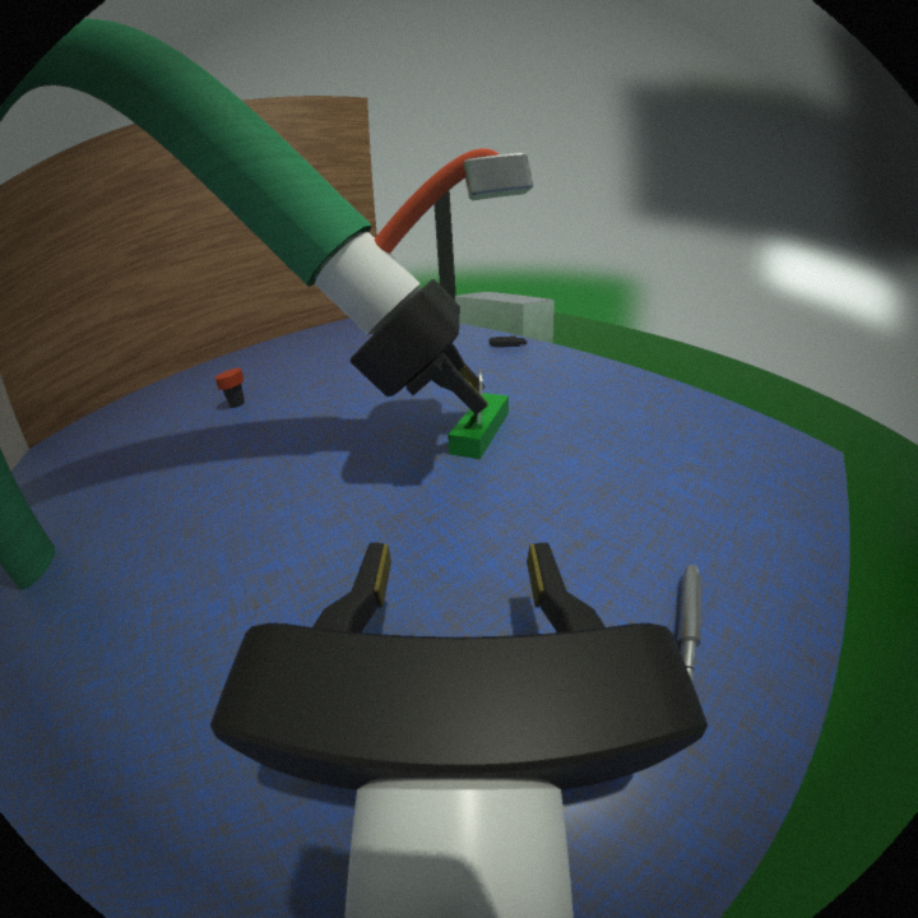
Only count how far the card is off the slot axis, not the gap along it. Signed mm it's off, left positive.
-4.3 mm

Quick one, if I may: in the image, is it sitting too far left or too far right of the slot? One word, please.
right

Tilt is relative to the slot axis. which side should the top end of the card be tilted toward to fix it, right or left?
left

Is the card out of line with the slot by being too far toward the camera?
No

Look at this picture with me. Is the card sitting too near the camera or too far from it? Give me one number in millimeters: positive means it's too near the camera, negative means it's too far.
-4.1 mm

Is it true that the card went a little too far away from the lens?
Yes

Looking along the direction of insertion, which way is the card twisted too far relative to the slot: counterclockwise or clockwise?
counterclockwise

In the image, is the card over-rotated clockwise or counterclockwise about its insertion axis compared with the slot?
counterclockwise

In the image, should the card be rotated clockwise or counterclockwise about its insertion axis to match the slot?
clockwise
